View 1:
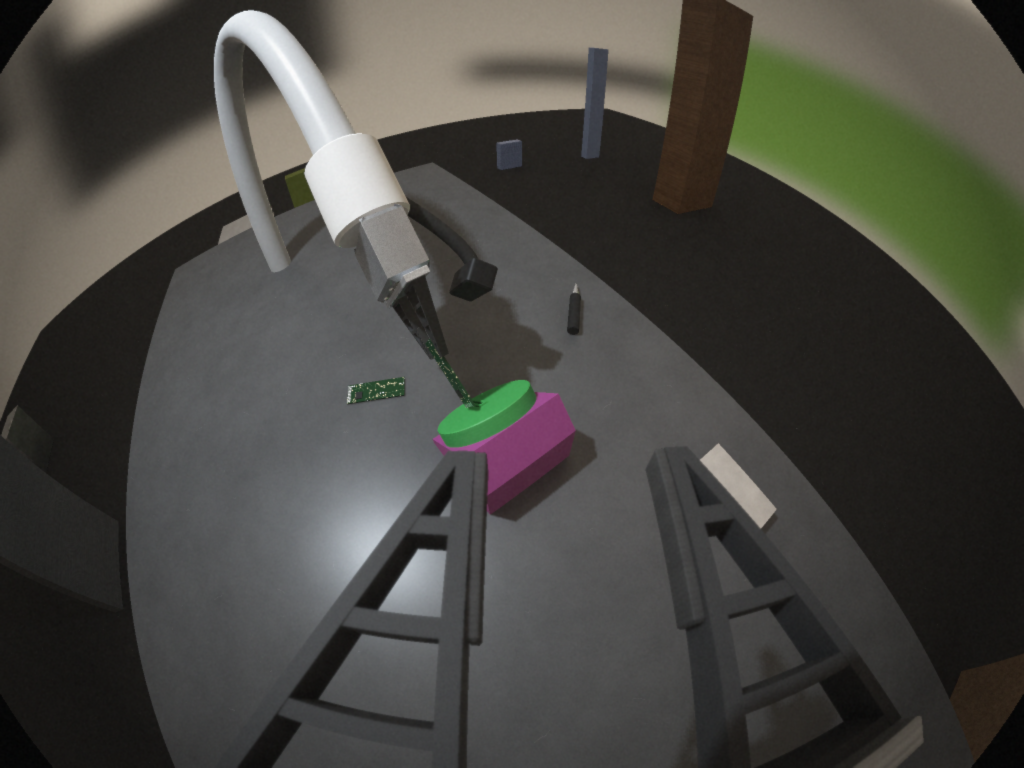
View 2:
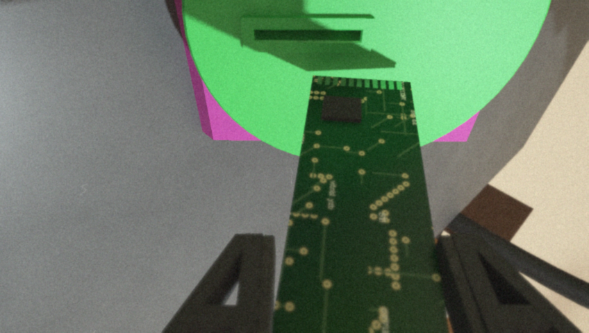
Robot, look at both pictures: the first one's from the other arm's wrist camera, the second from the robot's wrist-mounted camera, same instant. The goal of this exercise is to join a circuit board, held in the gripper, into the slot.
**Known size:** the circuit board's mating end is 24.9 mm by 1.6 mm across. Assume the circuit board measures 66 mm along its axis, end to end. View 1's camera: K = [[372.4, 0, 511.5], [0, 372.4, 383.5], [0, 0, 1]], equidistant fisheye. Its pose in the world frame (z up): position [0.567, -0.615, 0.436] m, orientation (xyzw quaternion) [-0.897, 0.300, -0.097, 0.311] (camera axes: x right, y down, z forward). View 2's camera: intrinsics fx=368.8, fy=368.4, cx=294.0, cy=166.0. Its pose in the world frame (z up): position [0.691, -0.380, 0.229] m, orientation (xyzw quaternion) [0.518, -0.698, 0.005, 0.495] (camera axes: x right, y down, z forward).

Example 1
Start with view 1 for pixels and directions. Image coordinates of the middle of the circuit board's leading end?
[470, 406]
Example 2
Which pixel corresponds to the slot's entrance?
[476, 402]
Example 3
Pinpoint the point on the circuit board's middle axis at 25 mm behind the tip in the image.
[454, 381]
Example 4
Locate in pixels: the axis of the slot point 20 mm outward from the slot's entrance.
[466, 382]
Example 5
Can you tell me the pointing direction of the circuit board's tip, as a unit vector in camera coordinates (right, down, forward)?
[0.53, 0.84, 0.13]
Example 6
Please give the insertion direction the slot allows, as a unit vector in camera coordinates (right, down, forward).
[0.44, 0.87, 0.23]
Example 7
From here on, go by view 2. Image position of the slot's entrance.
[307, 36]
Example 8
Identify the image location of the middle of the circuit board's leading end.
[360, 80]
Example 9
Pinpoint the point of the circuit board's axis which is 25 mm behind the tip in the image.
[360, 147]
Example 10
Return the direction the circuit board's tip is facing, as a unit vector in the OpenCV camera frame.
[0.13, -0.72, 0.68]
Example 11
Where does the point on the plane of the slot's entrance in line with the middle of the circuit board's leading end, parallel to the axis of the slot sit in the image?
[359, 75]
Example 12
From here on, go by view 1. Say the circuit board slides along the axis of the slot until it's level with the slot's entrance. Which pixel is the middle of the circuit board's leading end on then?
[472, 409]
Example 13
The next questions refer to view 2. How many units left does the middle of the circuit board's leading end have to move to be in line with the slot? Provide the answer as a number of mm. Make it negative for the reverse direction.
11.3
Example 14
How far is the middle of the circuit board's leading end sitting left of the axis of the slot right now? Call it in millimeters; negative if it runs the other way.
-11.3
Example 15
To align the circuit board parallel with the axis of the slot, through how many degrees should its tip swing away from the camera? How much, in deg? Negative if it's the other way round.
1
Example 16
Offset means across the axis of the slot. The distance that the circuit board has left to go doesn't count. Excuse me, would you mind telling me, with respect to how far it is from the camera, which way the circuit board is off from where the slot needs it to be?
Too far from the camera
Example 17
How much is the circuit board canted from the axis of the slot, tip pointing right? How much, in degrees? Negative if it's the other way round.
8
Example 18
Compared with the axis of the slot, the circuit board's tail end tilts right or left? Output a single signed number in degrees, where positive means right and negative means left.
-8
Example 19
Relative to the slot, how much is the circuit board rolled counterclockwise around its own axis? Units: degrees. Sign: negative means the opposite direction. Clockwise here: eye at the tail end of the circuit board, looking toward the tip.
0
